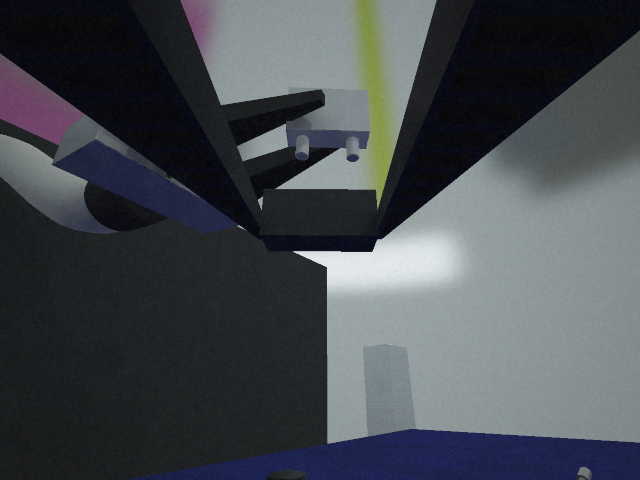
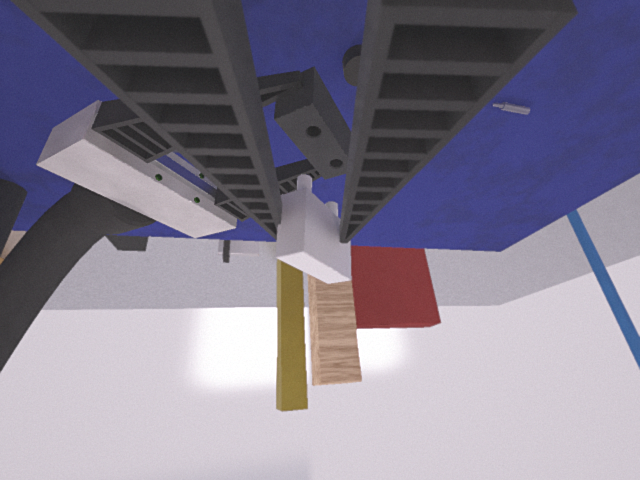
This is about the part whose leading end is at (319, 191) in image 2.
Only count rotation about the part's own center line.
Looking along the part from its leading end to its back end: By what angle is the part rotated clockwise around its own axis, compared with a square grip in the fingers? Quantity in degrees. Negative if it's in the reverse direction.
29.9

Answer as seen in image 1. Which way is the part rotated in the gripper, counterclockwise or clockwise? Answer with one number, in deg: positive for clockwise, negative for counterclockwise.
29.9

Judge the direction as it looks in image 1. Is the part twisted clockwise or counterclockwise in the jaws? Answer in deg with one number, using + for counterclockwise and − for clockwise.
-29.9
